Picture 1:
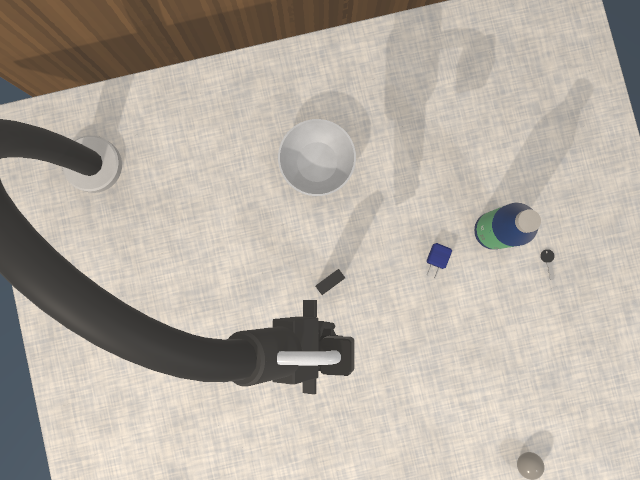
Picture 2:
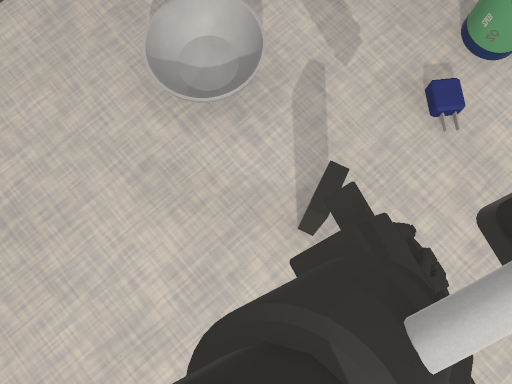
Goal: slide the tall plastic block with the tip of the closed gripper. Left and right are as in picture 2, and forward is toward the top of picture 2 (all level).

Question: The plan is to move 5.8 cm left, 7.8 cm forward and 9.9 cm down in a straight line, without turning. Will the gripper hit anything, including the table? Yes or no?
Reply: Yes
